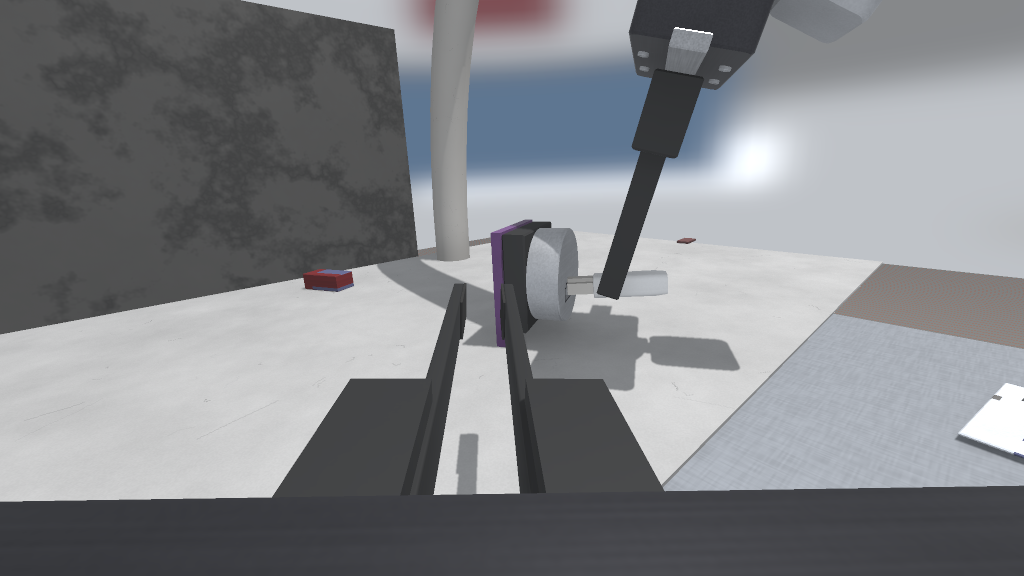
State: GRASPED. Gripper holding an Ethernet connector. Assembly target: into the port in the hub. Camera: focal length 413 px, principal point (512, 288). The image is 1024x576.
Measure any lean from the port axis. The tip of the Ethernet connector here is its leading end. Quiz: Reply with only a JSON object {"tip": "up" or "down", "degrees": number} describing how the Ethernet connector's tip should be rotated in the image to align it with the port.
{"tip": "up", "degrees": 6}
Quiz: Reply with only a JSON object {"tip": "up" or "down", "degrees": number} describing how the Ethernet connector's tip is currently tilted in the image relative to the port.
{"tip": "down", "degrees": 6}
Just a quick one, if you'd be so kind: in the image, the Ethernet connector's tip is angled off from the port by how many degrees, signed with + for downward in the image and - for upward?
+6°
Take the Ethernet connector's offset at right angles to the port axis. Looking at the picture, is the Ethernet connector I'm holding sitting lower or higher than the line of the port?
higher
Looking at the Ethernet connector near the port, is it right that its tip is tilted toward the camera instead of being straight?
Yes
